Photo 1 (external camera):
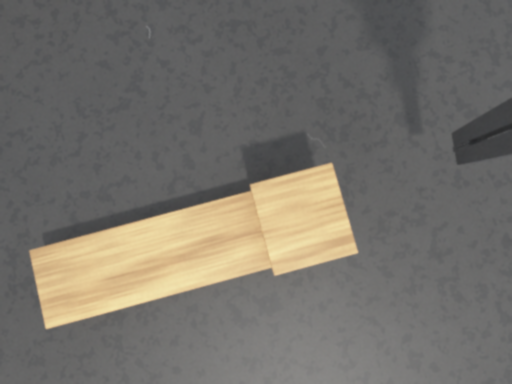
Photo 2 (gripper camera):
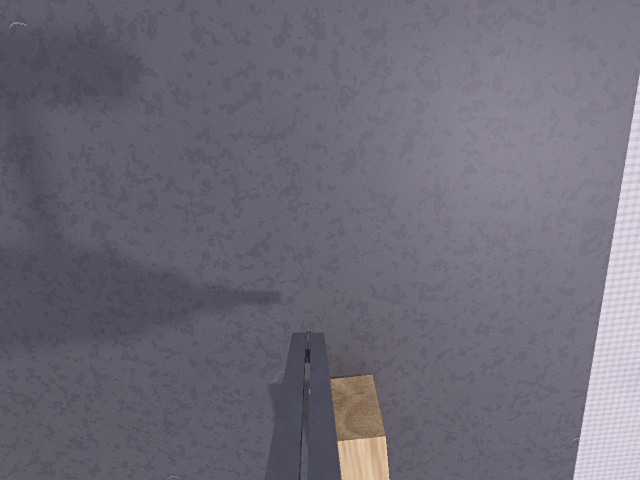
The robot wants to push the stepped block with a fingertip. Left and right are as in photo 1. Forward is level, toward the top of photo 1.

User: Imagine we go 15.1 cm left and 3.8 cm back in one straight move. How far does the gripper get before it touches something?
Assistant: About 6.0 cm
